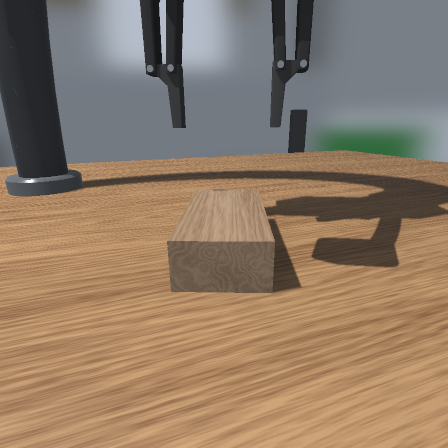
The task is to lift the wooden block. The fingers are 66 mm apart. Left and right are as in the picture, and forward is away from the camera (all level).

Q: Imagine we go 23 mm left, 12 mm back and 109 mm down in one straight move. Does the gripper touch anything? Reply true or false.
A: true
